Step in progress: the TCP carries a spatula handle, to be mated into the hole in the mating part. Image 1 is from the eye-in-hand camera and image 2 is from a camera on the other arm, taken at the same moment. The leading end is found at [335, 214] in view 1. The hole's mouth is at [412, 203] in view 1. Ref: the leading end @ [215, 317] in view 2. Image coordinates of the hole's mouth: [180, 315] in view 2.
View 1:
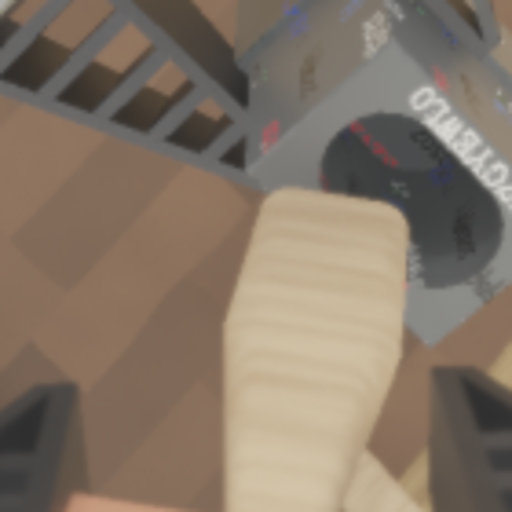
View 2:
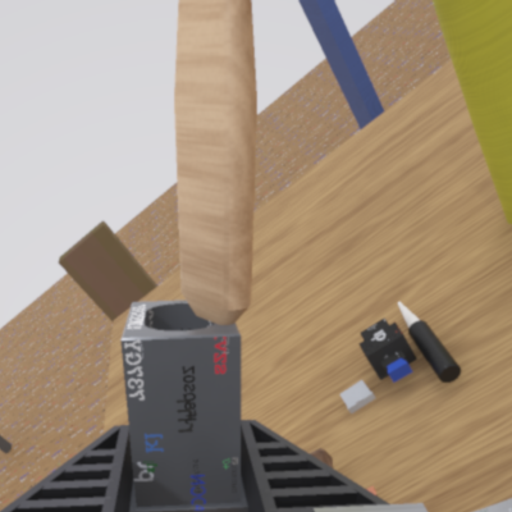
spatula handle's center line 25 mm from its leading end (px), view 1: [320, 296]
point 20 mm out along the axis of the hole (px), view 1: [425, 282]
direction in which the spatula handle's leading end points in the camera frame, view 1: [0.09, -0.46, 0.88]
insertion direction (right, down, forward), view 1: [-0.01, -0.54, 0.84]
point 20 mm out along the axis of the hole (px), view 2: [175, 210]
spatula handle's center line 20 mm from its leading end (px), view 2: [214, 209]
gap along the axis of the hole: 0.7 mm
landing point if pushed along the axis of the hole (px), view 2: [215, 320]
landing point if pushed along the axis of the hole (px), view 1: [335, 211]
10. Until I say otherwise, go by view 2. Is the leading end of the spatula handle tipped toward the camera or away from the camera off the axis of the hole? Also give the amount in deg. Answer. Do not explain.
away, 7 deg
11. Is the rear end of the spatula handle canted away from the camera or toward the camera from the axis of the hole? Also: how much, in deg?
toward, 7 deg
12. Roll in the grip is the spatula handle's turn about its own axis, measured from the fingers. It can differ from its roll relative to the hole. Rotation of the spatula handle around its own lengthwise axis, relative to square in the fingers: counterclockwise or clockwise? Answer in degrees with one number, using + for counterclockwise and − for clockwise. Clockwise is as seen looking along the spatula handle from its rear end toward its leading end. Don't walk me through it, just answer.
-10
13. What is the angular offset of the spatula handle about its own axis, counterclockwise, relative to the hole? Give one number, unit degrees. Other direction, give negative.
38
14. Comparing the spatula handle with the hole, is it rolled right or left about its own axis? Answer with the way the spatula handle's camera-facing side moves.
right
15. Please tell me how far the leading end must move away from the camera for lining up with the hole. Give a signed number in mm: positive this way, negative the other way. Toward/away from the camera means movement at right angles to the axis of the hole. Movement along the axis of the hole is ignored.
5.1
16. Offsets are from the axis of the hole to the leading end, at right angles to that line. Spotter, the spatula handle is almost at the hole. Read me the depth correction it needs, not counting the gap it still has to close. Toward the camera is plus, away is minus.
-5.1 mm
